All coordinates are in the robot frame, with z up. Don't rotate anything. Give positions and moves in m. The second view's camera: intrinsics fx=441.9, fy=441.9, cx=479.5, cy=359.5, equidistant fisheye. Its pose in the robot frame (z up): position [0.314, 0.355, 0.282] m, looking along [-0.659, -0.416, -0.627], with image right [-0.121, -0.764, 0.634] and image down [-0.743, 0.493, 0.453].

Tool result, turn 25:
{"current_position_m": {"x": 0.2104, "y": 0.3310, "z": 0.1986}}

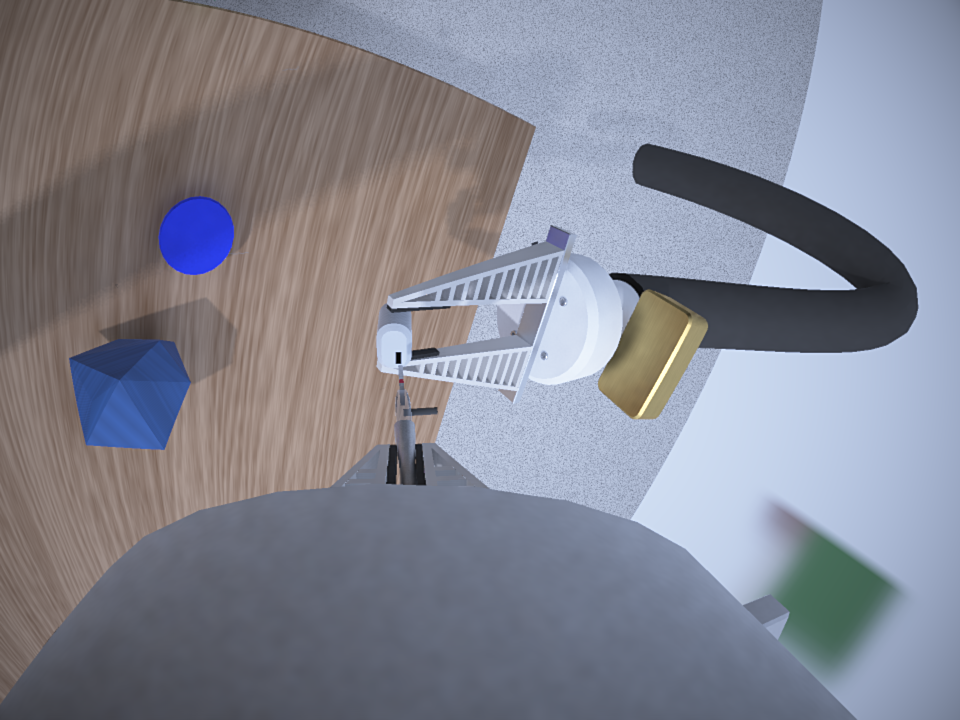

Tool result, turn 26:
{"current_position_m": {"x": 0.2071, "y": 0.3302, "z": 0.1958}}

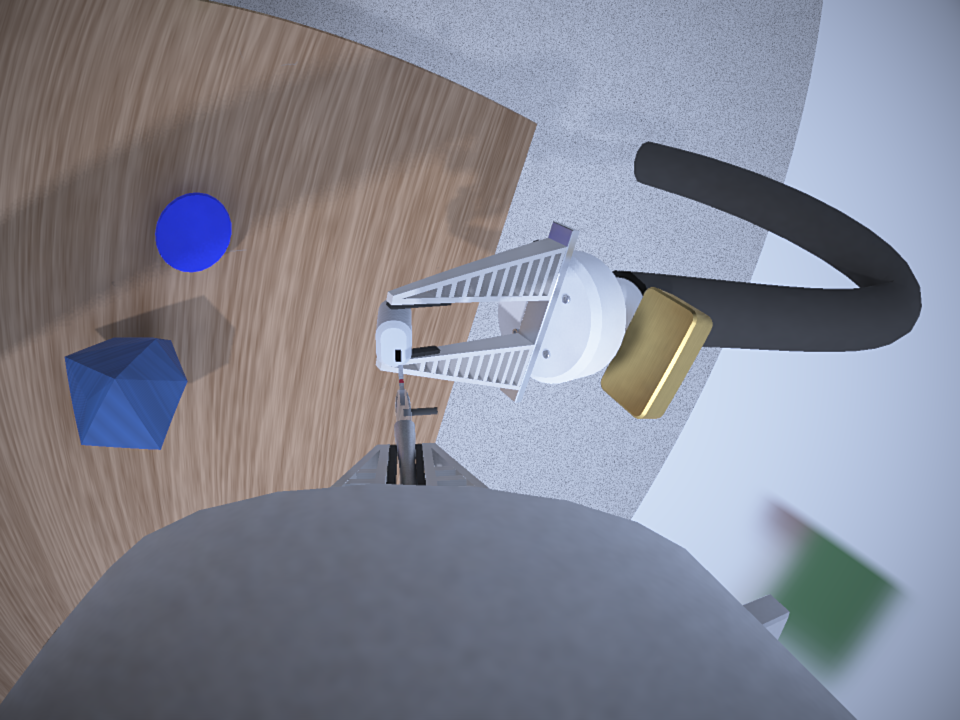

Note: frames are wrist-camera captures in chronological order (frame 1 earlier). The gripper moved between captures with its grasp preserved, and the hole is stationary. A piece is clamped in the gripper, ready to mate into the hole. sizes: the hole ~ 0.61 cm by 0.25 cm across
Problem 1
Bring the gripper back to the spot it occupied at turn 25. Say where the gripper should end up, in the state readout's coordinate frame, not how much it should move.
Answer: {"x": 0.2104, "y": 0.3310, "z": 0.1986}
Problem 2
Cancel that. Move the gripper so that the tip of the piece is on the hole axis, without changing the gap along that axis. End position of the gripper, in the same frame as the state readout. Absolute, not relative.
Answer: {"x": 0.2067, "y": 0.3312, "z": 0.1952}
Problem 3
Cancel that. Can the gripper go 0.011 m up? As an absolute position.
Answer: {"x": 0.2071, "y": 0.3302, "z": 0.2068}
